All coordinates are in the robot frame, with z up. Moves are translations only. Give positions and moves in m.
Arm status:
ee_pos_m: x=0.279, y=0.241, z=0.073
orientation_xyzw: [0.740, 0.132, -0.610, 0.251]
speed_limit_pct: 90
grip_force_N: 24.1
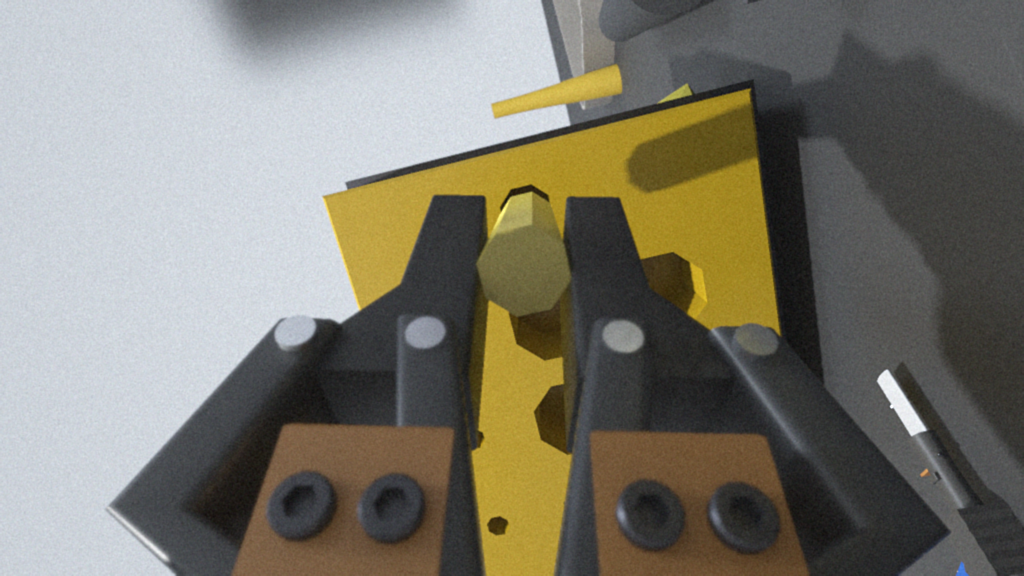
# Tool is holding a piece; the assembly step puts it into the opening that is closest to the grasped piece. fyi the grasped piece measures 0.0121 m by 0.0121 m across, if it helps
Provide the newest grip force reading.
24.1 N

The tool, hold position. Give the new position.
x=0.279, y=0.241, z=0.073
